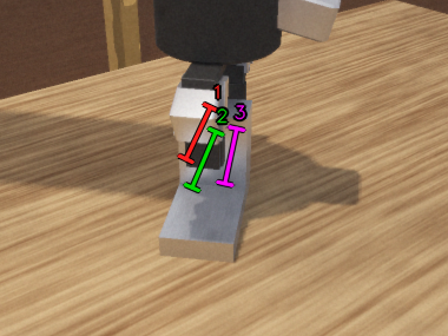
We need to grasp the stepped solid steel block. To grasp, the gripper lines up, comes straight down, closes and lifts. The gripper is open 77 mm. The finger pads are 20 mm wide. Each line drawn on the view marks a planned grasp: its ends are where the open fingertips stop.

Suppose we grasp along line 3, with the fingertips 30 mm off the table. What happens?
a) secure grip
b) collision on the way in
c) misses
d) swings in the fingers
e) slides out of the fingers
a
